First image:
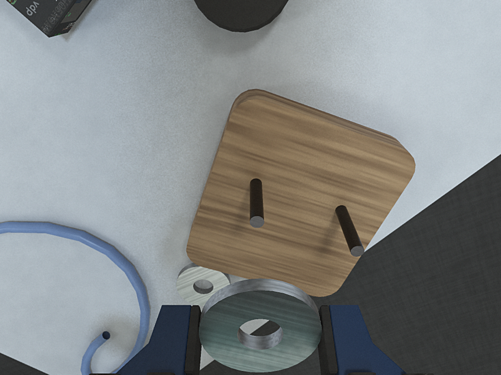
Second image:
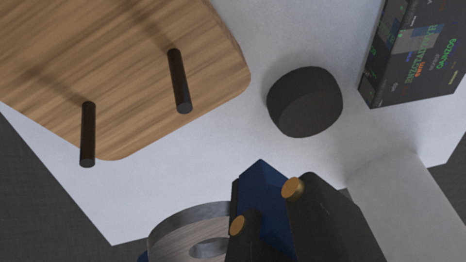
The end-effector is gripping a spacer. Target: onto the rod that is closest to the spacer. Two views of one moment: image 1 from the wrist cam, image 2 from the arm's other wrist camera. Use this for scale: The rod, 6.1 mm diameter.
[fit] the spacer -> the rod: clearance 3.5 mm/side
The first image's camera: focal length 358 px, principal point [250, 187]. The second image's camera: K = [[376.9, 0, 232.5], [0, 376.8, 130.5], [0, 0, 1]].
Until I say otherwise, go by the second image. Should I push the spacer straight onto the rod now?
Yes. It's lined up and straight, so guide it straight on.
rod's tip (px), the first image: [256, 222]
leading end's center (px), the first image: [259, 321]
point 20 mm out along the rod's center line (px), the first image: [257, 253]
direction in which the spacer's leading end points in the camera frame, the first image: [0.00, -0.49, 0.87]
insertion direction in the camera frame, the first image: [0.00, -0.49, 0.87]
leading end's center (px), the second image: [209, 233]
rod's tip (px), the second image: [184, 108]
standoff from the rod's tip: 51 mm
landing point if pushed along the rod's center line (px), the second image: [184, 108]
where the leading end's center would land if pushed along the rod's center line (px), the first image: [257, 222]
